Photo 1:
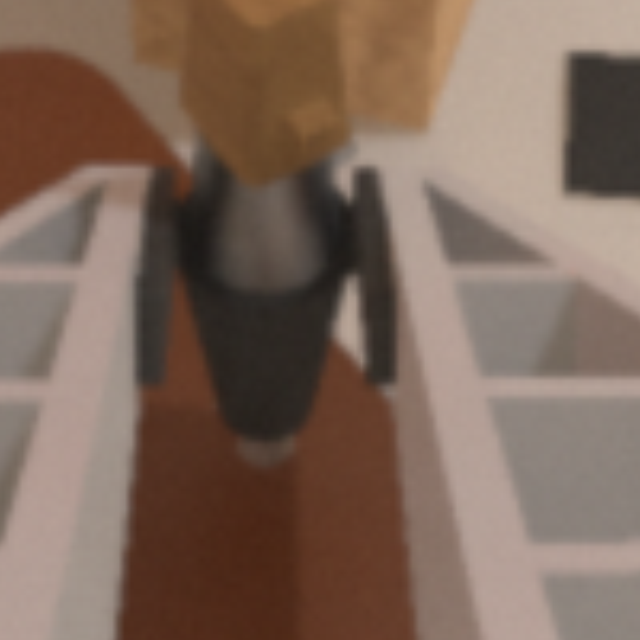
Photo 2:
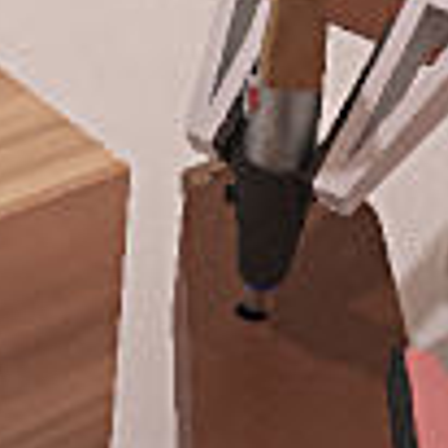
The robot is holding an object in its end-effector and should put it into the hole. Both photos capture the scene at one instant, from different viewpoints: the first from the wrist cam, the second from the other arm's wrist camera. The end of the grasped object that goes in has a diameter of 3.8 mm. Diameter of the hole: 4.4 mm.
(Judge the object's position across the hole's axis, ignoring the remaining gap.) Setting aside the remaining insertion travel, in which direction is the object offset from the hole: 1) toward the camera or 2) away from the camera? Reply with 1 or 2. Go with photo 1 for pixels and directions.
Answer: 1
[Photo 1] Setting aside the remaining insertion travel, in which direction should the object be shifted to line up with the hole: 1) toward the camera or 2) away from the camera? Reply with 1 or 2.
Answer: 2
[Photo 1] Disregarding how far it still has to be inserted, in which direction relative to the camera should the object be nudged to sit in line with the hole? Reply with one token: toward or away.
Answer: away
